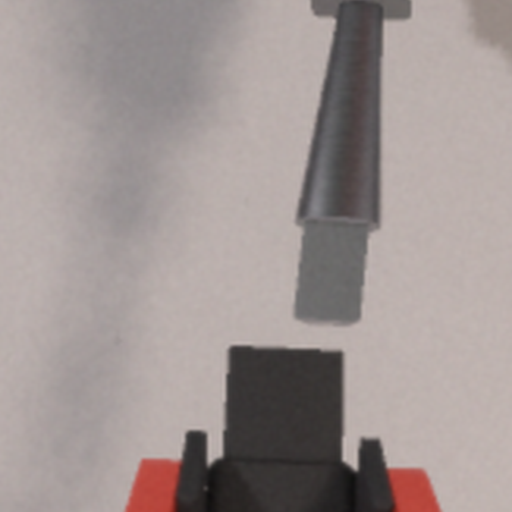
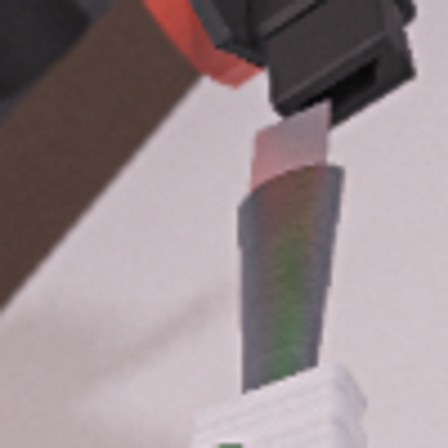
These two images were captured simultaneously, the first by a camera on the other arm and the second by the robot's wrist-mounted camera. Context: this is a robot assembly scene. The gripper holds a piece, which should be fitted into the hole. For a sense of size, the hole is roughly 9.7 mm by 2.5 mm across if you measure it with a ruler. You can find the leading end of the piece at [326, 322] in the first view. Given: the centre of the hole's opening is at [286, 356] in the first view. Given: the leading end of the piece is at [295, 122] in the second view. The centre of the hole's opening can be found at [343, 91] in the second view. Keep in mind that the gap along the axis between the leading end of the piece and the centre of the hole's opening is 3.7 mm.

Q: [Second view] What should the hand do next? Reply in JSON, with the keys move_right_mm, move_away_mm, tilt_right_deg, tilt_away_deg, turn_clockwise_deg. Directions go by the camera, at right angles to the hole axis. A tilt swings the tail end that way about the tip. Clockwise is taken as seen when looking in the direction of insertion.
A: {"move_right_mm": 4.8, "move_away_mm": -0.6, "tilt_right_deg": 5, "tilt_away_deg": 0, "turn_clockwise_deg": -8}

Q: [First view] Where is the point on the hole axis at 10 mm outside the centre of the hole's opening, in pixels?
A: [288, 278]

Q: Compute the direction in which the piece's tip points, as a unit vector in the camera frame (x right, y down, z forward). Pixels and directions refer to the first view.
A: [-0.10, 0.95, -0.30]

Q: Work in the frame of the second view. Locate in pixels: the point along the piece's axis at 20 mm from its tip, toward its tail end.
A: [288, 238]

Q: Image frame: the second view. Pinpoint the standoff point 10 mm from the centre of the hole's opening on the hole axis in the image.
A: [352, 143]

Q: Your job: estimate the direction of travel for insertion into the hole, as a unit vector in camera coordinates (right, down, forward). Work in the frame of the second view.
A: [0.04, -0.43, 0.90]

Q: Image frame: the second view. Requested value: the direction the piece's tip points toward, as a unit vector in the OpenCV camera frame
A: [0.12, -0.44, 0.89]

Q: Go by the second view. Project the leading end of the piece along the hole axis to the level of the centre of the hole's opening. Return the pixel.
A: [293, 103]

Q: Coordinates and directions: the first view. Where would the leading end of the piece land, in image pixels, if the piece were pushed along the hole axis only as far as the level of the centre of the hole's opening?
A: [326, 352]

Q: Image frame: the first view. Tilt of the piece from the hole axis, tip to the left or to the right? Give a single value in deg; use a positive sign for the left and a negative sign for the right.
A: 4

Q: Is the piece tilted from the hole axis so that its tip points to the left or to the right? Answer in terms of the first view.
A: Left
